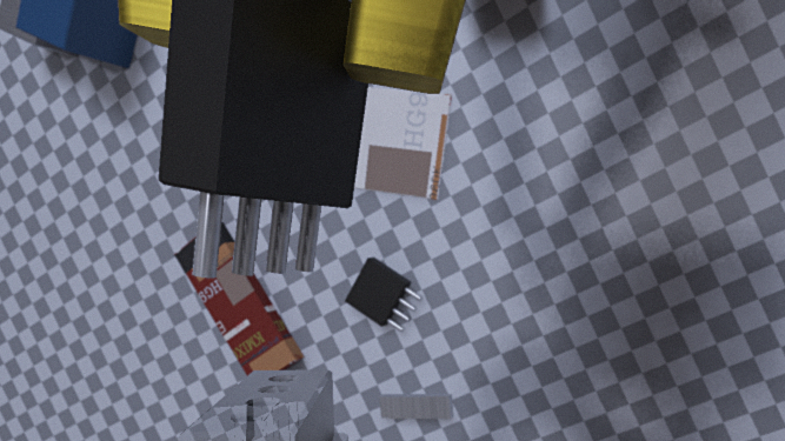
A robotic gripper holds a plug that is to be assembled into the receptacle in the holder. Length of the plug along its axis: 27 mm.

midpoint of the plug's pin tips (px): (259, 272)
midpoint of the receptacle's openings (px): (268, 395)
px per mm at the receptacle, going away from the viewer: 2.4
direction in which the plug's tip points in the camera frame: [-0.16, 0.97, 0.20]
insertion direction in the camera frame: [0.01, 0.99, 0.16]
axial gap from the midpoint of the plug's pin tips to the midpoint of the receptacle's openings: 0.0123 m
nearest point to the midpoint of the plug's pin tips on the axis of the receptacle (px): (262, 272)
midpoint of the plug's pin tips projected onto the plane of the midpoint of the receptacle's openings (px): (265, 395)

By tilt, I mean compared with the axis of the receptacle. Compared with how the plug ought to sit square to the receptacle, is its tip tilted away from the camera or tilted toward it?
Away from the camera

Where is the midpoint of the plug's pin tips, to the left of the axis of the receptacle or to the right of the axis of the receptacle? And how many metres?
0.0003 m left

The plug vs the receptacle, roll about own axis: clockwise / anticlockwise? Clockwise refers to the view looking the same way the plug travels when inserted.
clockwise

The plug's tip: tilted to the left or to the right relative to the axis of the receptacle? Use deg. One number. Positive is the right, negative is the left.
-9
